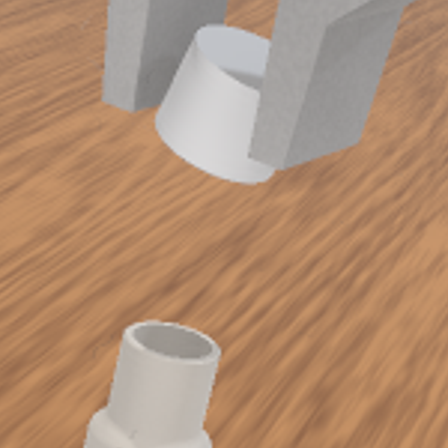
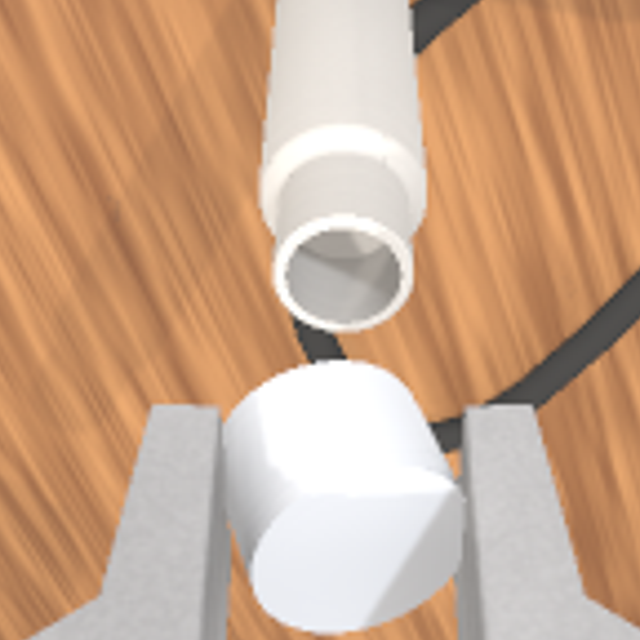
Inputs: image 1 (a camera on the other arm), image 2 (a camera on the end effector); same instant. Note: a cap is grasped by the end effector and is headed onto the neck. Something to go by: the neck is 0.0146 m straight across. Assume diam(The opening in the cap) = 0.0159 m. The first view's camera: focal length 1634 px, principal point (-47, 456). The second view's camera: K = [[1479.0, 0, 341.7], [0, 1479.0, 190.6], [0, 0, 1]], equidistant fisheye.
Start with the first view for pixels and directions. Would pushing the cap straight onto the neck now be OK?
No. Swing the cap's back end 14° to the left and 10° further from the camera, pivoting on its leading end. Move the cap 0.7 mm to the right and 3.3 mm nearer to the camera. Then push it straight on.
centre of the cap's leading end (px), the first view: (213, 145)
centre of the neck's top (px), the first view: (172, 340)
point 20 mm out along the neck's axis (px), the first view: (202, 213)
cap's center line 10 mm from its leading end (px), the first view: (245, 85)
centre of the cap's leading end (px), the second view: (316, 443)
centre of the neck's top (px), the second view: (343, 277)
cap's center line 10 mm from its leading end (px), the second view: (350, 522)
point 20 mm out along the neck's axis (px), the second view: (343, 400)
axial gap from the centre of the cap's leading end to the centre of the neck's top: 28.9 mm
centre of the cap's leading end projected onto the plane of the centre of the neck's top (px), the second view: (320, 257)
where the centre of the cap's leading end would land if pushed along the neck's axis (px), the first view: (170, 331)
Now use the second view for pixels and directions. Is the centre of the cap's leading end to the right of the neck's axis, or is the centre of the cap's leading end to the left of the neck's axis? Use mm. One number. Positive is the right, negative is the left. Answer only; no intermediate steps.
-2.4
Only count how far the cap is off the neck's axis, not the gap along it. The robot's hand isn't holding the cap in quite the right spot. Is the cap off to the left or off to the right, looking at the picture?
It's off to the left.
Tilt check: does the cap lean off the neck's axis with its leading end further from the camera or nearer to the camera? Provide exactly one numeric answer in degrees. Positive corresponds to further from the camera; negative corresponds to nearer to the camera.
-1
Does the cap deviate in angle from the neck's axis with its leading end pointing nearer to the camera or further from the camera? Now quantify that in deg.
nearer, 1°
